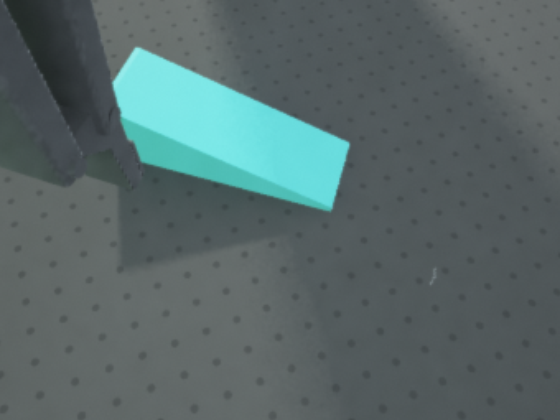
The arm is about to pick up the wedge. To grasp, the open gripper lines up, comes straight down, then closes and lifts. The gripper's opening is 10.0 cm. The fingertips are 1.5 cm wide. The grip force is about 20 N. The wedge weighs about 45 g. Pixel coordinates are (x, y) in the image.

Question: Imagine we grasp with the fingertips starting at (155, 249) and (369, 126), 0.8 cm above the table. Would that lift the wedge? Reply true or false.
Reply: false
